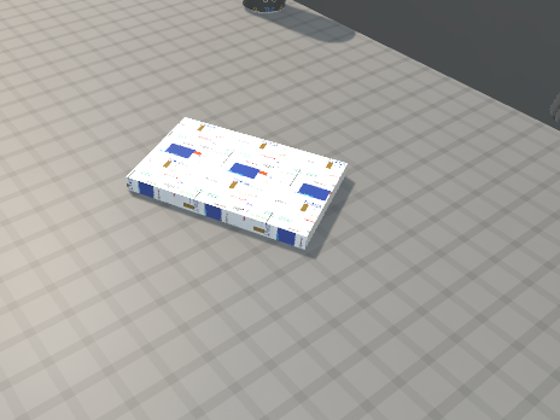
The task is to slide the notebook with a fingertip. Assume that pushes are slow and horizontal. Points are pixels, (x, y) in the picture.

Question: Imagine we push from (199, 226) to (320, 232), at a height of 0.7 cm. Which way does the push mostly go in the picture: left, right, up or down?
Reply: right

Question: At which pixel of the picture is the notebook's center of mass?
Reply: (238, 176)

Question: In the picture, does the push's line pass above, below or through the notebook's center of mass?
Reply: Below it

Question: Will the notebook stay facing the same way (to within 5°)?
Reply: No
